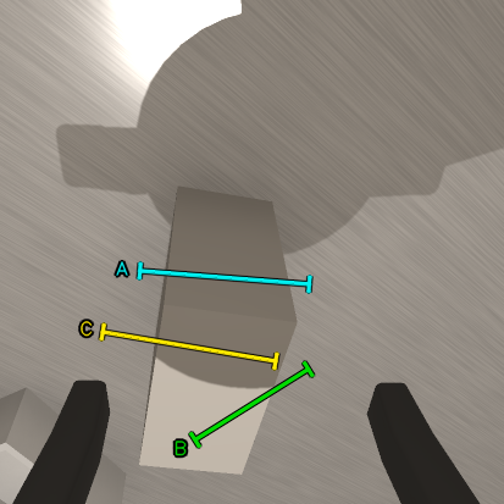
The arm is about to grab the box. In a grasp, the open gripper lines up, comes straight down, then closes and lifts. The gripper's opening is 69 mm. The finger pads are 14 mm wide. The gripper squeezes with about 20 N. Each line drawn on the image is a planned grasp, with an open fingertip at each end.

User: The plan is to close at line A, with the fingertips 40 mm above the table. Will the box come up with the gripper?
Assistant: Yes.
